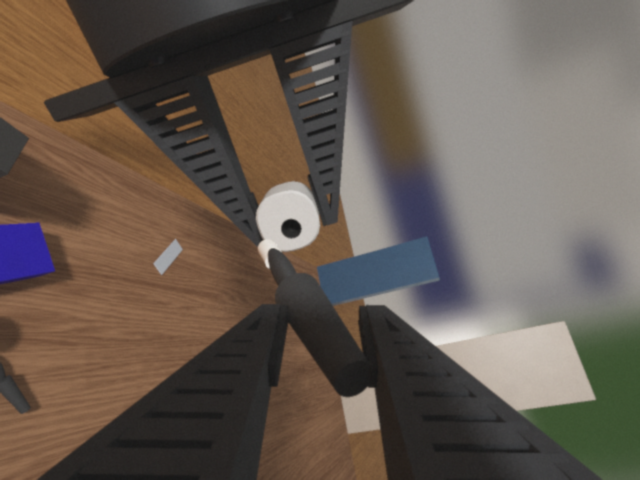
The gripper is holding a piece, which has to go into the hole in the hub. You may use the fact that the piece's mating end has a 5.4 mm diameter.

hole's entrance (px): [291, 228]
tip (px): [266, 247]
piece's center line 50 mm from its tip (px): [333, 347]
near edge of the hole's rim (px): [293, 219]
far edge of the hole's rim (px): [288, 237]
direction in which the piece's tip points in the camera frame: [-0.35, -0.32, 0.88]
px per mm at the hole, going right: 3.2
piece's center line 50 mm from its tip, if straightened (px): [230, 353]
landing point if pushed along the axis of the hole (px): [270, 238]
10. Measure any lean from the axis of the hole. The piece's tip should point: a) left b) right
b
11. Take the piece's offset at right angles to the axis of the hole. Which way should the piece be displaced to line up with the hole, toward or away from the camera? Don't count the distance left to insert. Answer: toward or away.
toward
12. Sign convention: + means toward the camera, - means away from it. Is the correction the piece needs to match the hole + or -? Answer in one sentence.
The correction is +.
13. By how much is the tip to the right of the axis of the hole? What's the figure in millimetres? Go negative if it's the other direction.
-6
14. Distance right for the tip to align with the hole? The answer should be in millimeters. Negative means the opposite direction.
6
